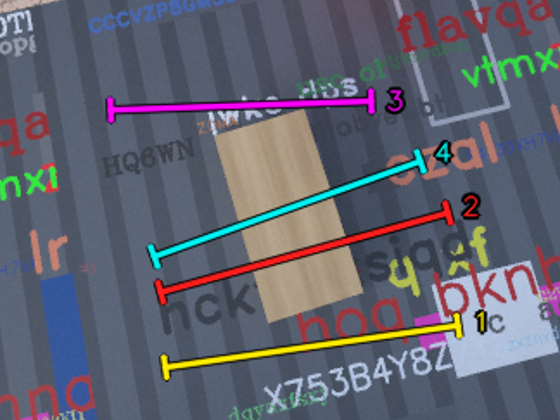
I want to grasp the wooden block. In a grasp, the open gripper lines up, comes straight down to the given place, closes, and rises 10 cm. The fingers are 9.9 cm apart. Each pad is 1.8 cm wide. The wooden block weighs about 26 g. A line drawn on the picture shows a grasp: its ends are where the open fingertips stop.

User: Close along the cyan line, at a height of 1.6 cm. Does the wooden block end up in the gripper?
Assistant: Yes
